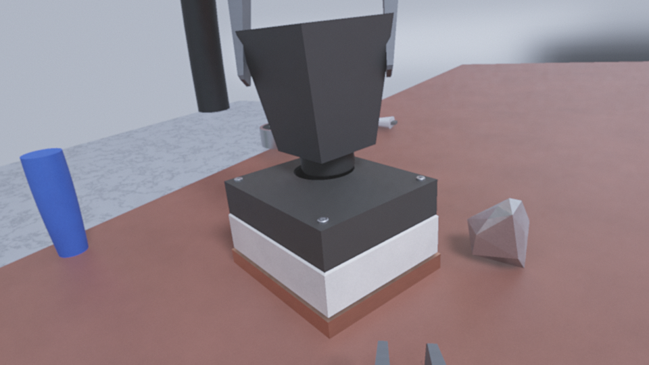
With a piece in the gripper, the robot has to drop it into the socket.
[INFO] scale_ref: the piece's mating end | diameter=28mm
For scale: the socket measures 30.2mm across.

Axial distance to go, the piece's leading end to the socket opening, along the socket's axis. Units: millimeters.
1.7 mm

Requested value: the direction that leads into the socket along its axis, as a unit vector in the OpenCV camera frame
[0.08, 0.93, 0.36]

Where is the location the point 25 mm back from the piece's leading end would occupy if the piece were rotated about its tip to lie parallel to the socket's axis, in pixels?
(324, 119)

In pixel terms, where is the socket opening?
(324, 169)

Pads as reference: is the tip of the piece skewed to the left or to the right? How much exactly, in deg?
right, 2°

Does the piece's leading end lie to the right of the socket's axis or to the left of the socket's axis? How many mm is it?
right, 2.3 mm

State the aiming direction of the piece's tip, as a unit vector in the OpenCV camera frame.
[0.11, 0.93, 0.36]

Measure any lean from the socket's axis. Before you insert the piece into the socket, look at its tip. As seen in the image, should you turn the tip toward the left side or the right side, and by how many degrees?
The left side, 2 degrees

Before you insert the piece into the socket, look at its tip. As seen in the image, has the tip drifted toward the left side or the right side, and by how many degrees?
The right side, 2 degrees

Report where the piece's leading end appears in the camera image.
(328, 167)

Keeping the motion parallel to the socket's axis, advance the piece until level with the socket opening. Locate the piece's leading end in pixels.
(328, 170)

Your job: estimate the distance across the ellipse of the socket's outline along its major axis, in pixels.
57 px

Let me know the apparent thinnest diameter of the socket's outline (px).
19 px

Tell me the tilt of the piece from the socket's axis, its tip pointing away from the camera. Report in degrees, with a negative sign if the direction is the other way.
0

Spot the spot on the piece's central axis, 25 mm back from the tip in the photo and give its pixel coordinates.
(323, 120)

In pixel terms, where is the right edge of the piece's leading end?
(353, 164)

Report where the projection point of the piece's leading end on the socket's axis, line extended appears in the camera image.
(323, 166)

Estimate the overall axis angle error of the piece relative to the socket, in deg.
2°
